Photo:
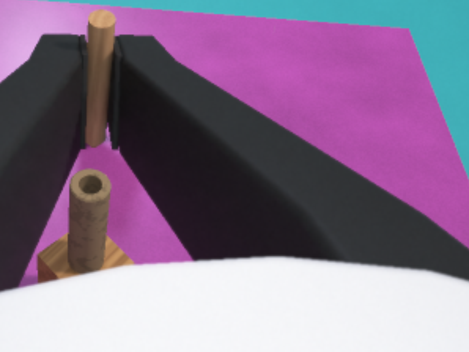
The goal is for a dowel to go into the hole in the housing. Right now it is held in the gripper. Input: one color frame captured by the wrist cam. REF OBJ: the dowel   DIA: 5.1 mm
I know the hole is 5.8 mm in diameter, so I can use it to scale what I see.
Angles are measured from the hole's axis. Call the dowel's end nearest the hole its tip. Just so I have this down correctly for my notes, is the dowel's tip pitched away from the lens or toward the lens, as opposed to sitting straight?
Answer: Away
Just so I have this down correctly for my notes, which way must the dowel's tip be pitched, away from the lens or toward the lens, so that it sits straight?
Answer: Toward
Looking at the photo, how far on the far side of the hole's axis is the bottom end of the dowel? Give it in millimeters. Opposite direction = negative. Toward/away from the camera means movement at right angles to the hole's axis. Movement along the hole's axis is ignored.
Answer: -4.1
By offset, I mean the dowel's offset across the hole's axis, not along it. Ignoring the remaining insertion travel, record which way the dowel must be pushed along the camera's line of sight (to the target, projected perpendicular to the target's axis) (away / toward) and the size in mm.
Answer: Away, 4.1 mm
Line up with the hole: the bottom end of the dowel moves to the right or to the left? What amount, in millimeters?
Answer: Left, 0.2 mm
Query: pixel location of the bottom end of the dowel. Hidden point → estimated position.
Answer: (93, 145)
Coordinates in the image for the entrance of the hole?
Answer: (90, 184)
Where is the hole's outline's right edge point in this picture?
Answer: (101, 185)
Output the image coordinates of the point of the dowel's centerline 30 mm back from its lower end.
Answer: (99, 48)
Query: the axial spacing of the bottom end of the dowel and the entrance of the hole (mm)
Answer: 19.6 mm
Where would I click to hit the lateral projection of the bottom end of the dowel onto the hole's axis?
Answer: (93, 131)
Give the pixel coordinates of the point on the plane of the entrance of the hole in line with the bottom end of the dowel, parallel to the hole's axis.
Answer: (90, 197)
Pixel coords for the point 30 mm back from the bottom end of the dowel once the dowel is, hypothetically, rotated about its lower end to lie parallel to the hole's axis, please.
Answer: (100, 44)
